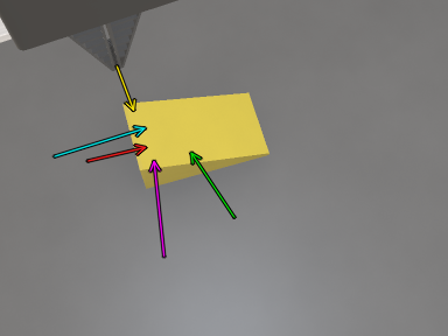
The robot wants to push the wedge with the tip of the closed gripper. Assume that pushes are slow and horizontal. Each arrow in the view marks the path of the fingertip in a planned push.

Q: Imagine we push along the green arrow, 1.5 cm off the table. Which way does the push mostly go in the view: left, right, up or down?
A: up

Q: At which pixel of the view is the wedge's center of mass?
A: (181, 138)

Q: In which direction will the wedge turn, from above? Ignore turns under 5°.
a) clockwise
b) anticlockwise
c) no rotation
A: c
